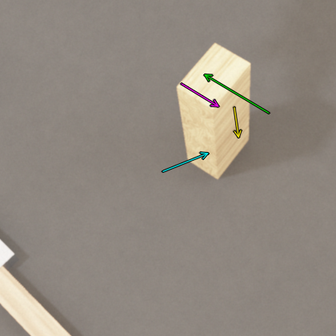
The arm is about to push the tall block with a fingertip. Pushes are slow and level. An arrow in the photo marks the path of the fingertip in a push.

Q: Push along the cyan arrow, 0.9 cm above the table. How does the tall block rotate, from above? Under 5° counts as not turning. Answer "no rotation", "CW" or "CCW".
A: no rotation

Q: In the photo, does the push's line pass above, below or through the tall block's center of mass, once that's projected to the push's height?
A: Through it

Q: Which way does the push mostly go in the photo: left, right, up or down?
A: right

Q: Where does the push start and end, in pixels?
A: From (162, 171) to (207, 153)
